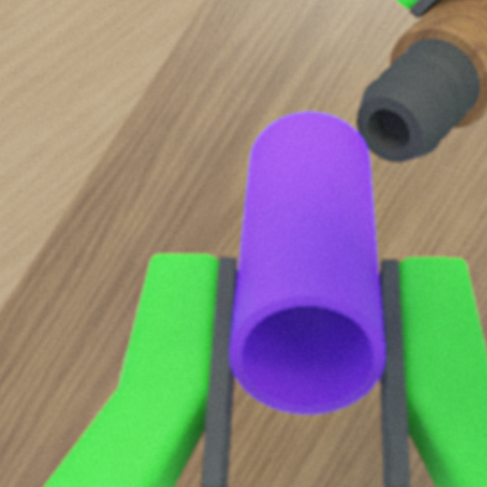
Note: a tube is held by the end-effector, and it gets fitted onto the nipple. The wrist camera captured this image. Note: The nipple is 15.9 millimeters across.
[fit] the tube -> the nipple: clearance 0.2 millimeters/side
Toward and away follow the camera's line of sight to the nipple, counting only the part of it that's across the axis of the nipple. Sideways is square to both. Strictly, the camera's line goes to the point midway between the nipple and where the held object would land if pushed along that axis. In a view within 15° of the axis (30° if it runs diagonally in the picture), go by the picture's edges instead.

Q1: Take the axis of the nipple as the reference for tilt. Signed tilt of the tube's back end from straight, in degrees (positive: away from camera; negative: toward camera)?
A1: -20.4°
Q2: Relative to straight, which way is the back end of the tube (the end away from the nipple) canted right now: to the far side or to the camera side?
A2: Camera side
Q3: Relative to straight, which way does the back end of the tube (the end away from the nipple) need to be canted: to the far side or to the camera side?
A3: Far side
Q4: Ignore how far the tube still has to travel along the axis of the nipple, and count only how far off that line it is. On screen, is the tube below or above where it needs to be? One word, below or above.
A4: above
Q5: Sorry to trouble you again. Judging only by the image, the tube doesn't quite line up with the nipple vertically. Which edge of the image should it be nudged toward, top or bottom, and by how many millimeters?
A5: Bottom, 5.1 mm
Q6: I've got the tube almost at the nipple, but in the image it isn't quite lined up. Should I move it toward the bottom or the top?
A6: bottom
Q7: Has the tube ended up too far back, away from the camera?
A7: Yes
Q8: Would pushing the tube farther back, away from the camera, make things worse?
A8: Yes
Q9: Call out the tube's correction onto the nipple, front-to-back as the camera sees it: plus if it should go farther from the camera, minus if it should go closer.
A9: -3.8 mm
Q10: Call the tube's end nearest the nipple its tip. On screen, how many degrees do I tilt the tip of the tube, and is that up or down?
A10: 22.3°, down
